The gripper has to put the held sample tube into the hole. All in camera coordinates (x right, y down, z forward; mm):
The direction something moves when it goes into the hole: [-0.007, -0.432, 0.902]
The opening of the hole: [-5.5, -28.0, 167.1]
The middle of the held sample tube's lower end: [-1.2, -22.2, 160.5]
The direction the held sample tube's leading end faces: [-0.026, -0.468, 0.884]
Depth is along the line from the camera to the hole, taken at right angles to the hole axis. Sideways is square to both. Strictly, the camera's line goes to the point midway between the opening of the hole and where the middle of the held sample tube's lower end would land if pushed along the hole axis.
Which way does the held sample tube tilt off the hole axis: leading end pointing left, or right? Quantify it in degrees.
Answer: Left, 1 degree
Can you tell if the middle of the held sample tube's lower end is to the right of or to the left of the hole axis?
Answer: Right
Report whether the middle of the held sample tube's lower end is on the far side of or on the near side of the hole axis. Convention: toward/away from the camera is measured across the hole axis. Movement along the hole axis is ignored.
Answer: Far side
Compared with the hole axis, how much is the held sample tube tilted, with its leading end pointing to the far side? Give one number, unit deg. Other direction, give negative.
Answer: -2
